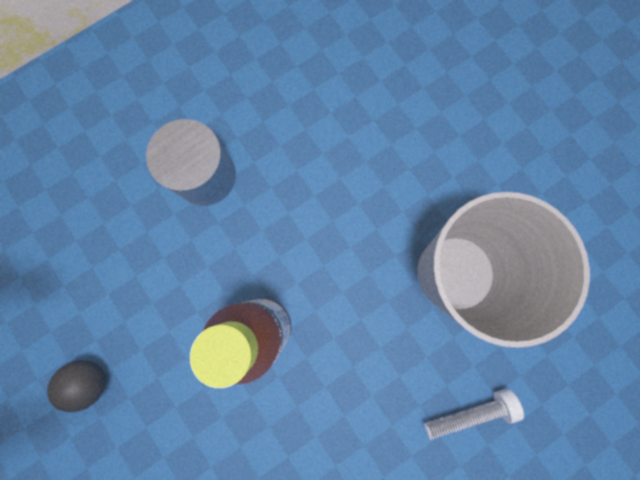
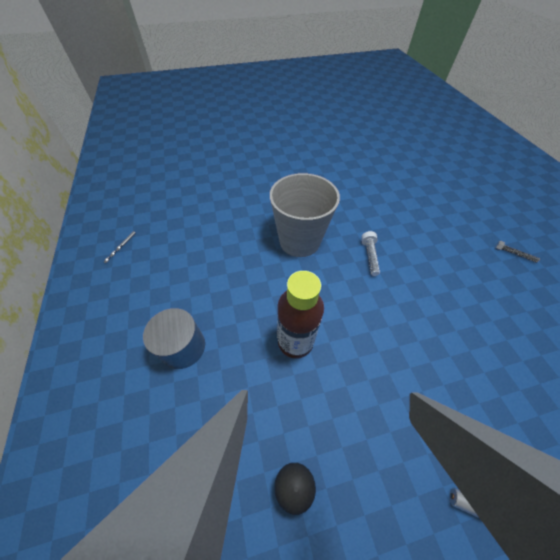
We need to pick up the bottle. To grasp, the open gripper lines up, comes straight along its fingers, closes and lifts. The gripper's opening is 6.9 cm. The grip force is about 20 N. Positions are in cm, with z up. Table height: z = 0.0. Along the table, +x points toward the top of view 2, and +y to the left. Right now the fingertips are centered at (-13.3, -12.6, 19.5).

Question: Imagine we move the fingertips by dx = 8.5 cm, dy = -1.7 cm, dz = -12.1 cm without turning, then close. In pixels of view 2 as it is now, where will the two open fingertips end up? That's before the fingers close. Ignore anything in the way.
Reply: (282, 329) and (353, 330)

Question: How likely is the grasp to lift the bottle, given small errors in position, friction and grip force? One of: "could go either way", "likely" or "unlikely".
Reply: unlikely
